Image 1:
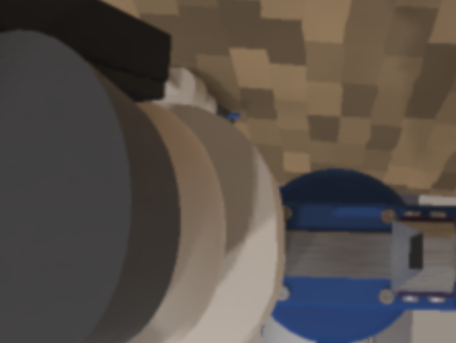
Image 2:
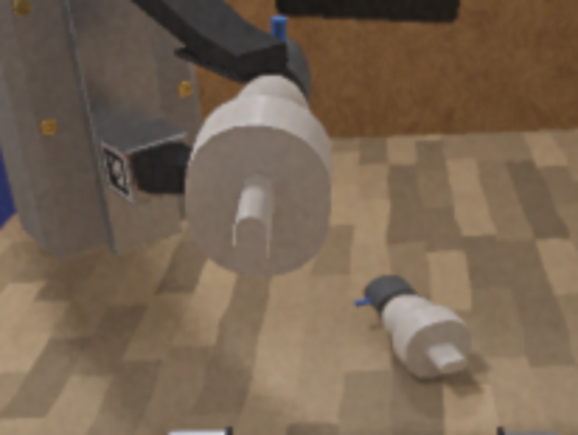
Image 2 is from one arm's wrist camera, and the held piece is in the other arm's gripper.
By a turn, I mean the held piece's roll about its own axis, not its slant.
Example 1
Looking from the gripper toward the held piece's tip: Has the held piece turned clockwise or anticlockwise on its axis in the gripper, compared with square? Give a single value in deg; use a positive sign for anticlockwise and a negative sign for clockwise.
6
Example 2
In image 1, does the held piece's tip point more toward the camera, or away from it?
Away
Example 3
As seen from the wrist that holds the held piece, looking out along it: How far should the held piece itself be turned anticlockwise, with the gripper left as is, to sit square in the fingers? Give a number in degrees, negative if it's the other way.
-6
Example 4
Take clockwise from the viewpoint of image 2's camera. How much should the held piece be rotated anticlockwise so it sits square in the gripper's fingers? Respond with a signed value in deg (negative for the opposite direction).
6
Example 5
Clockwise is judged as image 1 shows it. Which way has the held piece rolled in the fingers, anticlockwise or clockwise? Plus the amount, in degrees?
Anticlockwise, 6 deg
